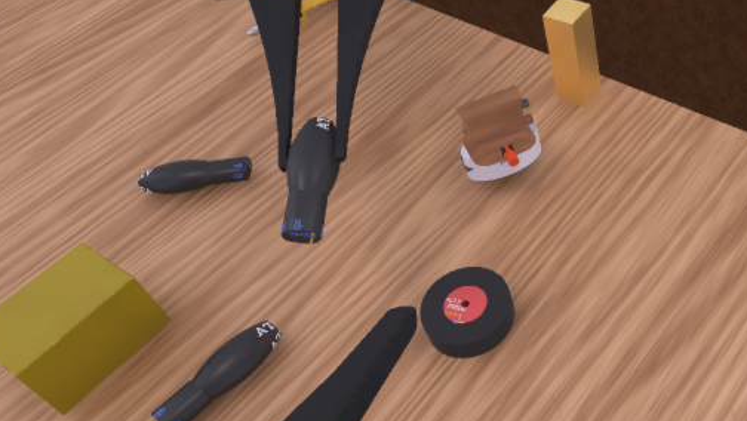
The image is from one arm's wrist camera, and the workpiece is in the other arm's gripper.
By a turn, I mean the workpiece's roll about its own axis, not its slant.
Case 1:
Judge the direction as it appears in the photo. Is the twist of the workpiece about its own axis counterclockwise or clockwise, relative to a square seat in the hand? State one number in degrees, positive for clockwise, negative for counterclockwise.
24
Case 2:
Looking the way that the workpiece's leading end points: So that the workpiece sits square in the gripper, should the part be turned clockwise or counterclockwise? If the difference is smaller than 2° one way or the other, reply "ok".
clockwise
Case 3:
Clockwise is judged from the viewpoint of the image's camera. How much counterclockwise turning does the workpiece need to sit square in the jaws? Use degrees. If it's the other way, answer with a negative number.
24
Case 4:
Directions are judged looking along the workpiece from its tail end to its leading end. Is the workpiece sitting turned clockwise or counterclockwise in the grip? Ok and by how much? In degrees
24° counterclockwise
